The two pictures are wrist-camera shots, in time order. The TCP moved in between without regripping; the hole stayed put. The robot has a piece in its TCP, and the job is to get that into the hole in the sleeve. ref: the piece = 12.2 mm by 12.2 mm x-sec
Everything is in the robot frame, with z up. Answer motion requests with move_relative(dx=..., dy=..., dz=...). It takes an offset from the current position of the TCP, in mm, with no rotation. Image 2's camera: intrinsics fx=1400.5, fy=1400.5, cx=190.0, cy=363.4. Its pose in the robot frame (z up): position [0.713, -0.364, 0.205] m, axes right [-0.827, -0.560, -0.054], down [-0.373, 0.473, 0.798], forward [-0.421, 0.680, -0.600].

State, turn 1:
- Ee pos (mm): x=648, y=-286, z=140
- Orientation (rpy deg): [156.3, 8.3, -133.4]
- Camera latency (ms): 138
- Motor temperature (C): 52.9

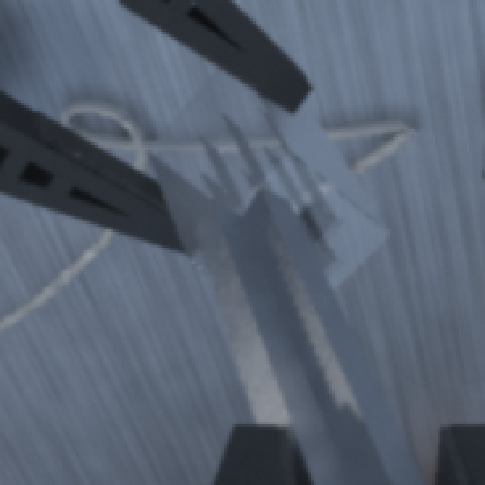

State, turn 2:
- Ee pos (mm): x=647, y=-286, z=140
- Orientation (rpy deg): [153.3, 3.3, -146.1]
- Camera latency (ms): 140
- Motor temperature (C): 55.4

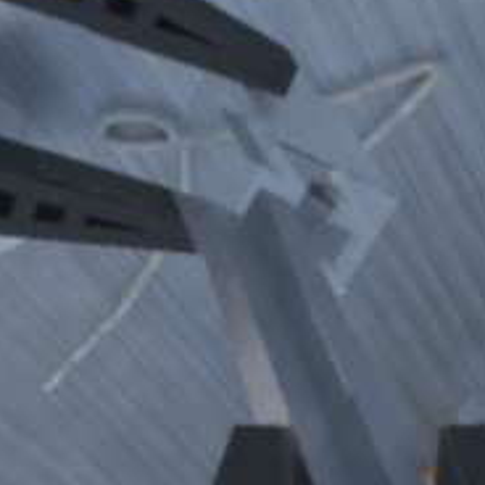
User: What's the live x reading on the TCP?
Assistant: 647 mm

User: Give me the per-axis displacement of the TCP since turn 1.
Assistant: x=-1, y=0, z=0

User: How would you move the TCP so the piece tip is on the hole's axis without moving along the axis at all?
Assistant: move_relative(dx=-11, dy=-1, dz=0)
